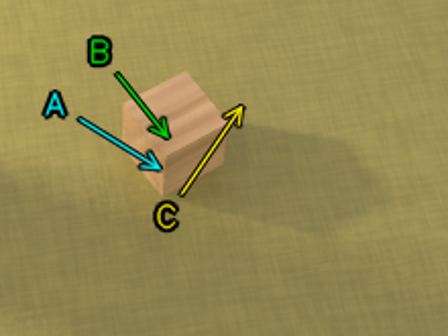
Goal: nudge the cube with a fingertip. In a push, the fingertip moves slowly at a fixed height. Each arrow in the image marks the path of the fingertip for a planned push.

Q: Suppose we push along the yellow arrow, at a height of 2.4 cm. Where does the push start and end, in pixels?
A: From (181, 194) to (241, 107)

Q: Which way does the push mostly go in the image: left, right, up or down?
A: up

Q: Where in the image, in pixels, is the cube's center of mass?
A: (173, 134)

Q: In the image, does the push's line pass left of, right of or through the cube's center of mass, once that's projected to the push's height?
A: Right of it

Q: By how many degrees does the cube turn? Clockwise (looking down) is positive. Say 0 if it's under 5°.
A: -23
